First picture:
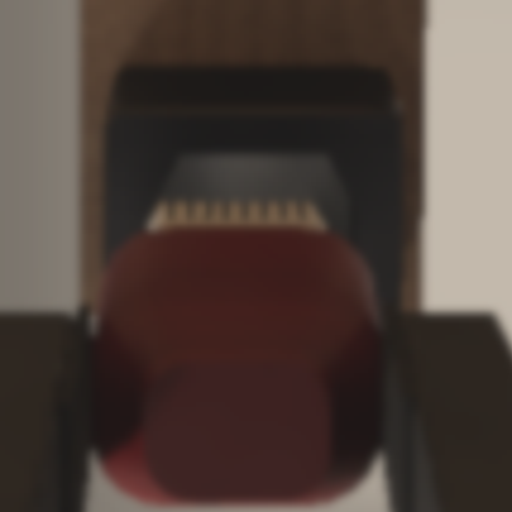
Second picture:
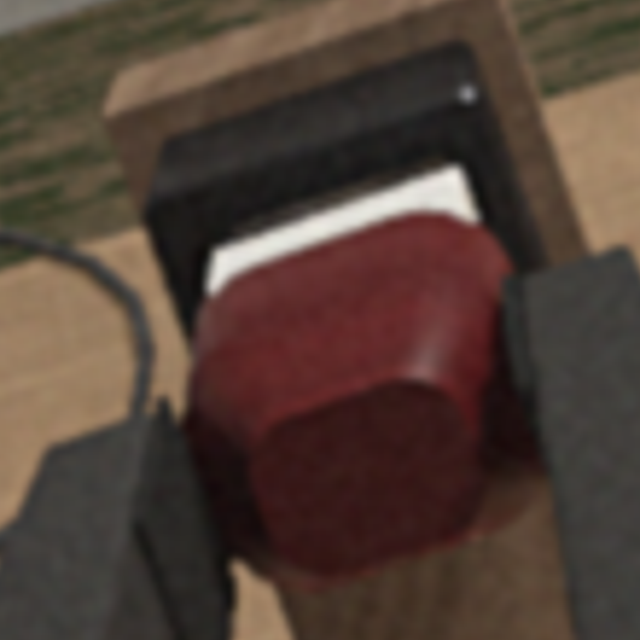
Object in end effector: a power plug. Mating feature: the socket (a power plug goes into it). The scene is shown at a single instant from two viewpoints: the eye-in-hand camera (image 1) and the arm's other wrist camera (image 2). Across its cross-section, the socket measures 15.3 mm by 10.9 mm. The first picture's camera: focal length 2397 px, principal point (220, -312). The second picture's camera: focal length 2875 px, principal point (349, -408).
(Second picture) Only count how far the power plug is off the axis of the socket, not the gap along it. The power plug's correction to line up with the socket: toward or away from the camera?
Away
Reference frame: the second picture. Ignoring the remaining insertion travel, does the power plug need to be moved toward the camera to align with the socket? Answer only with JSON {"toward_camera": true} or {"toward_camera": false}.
{"toward_camera": false}
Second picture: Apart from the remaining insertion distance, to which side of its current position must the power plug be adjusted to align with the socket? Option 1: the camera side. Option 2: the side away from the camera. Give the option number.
2
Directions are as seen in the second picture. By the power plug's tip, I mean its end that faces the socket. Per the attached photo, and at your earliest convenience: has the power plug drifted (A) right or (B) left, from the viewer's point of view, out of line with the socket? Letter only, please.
A
